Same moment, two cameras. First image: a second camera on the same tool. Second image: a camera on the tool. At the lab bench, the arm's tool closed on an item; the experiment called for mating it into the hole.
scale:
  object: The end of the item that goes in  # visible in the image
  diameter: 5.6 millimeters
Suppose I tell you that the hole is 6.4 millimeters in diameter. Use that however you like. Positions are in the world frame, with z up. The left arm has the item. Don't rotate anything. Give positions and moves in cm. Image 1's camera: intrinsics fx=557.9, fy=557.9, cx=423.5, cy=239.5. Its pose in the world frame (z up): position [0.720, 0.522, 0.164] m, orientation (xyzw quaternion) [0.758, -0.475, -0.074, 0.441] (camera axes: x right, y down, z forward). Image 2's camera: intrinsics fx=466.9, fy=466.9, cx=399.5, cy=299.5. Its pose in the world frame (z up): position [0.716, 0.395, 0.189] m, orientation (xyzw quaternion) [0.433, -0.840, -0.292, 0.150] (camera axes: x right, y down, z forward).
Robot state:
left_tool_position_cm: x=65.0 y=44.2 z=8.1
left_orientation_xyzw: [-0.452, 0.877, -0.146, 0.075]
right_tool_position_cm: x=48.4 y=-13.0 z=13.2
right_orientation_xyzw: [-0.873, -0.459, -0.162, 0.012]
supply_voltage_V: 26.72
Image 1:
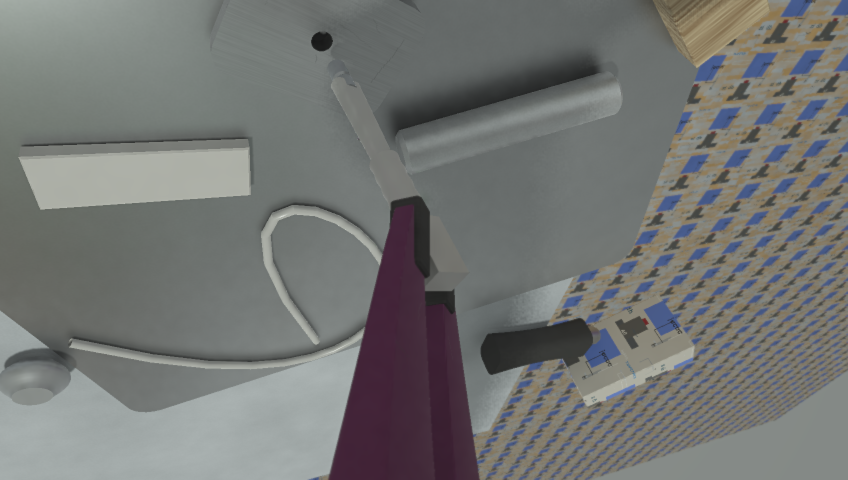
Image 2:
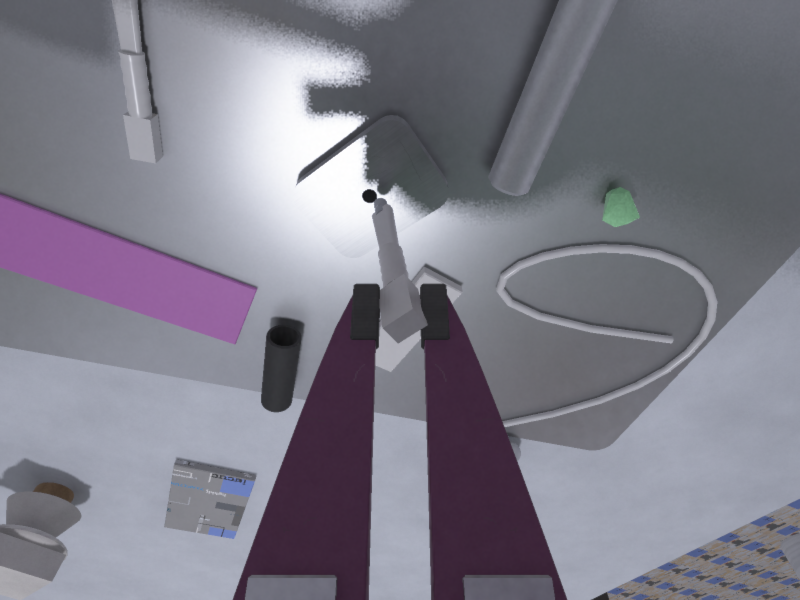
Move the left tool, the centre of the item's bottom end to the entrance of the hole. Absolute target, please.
x=65.2 y=44.6 z=7.3
